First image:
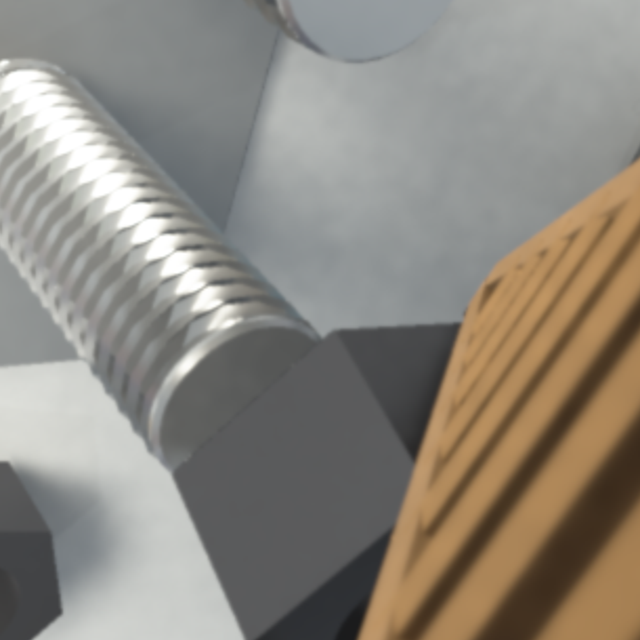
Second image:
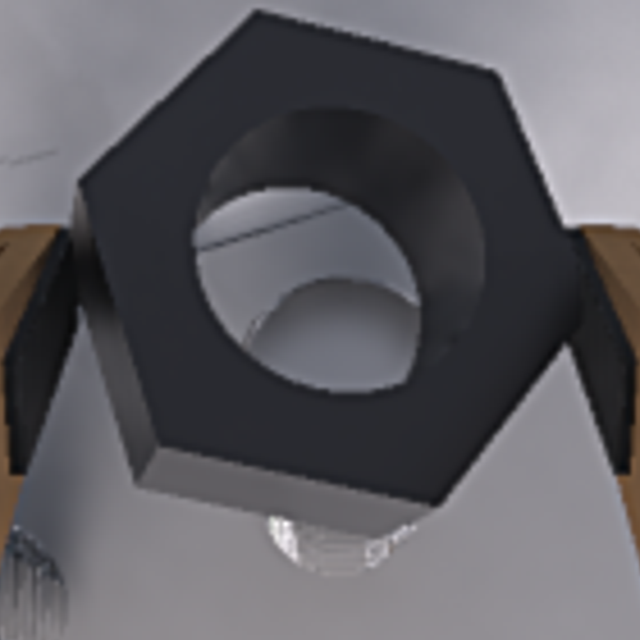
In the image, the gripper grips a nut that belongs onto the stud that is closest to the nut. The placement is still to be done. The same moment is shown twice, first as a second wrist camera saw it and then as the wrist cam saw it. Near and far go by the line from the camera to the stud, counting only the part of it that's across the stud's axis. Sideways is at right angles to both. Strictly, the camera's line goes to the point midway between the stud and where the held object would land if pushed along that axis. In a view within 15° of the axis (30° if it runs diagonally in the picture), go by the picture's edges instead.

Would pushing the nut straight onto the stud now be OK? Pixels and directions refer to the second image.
Not yet. Swing the nut's tail end 11.7° left, pivoting on its leading end. Move the nut 3.4 mm right and 2.5 mm down in the image. Then push it straight on.
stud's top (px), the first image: (245, 406)
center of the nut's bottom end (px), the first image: (356, 447)
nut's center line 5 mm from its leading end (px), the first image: (386, 501)
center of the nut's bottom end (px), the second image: (295, 309)
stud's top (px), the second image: (347, 382)
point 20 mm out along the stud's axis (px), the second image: (353, 300)
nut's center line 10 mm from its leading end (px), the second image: (328, 262)
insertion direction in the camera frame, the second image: [0.00, 0.41, 0.91]
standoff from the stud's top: 9.2 mm
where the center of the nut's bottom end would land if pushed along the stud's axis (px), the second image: (297, 345)
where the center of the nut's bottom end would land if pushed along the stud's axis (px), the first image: (291, 375)

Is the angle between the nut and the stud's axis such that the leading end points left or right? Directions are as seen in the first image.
right
